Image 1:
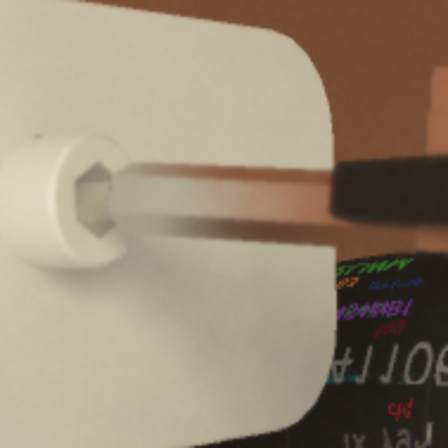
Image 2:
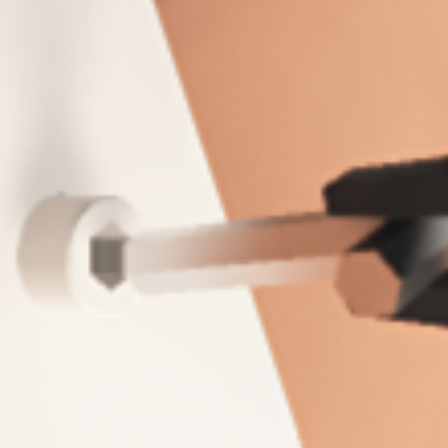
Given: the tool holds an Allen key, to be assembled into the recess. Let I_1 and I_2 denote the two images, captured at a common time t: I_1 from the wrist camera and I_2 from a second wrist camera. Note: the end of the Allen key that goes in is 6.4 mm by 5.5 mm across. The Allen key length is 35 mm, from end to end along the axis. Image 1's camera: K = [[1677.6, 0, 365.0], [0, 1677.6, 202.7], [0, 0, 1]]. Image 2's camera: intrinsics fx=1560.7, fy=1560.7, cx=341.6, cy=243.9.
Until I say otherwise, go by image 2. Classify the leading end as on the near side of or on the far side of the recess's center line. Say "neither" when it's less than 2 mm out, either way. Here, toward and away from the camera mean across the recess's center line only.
neither
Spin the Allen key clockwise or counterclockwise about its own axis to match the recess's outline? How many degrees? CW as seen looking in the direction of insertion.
Counterclockwise, 8°
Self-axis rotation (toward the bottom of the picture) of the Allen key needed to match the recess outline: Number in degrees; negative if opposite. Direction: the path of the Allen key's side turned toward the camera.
+8
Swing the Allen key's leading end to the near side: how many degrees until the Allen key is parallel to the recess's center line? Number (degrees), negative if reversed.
-1
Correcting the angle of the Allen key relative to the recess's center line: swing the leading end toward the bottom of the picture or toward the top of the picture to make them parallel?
Up
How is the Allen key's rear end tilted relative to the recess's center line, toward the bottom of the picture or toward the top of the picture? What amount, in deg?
Up, 6°
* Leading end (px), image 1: (124, 197)
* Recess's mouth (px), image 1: (98, 200)
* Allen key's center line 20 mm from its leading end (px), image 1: (320, 207)
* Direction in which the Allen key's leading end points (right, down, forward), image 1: [-0.87, -0.05, 0.48]
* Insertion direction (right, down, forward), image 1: [-0.84, 0.03, 0.55]
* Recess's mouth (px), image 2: (111, 256)
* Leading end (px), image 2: (140, 263)
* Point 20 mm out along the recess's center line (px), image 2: (274, 261)
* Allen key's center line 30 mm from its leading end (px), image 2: (406, 237)
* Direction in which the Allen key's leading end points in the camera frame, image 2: [-0.83, 0.08, 0.54]
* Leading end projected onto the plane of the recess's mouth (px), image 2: (112, 262)
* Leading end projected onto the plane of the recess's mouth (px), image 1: (94, 198)
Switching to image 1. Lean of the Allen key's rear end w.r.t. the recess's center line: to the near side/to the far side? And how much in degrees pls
Far side, 4°
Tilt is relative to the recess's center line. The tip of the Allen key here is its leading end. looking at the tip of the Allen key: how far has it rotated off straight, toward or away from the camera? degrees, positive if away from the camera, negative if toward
-4°
